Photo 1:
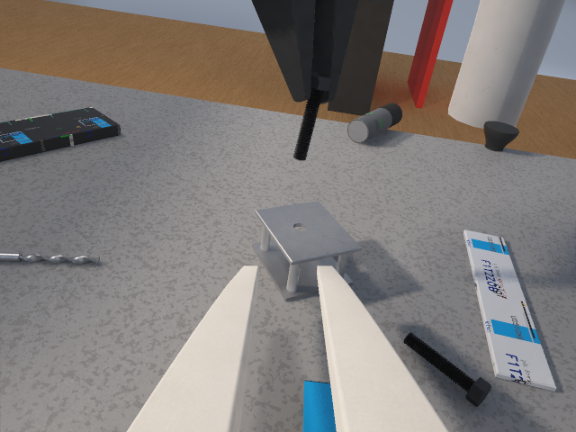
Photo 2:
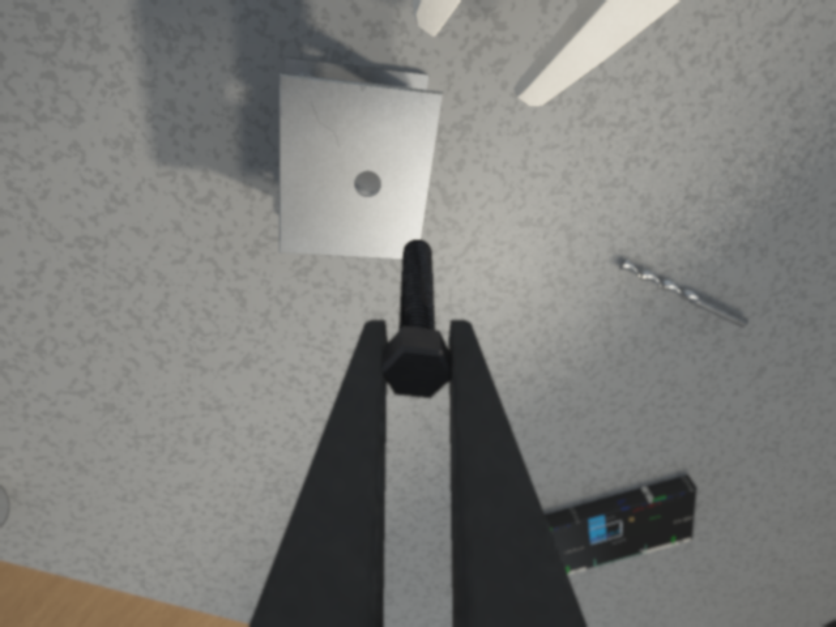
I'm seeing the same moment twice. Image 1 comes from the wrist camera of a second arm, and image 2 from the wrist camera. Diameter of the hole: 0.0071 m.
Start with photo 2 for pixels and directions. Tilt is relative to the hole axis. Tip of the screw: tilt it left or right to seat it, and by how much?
Left by 9°
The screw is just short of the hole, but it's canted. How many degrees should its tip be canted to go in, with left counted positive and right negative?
+9°
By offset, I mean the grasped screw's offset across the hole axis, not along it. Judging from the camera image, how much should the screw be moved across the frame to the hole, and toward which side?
6.8 mm toward the left
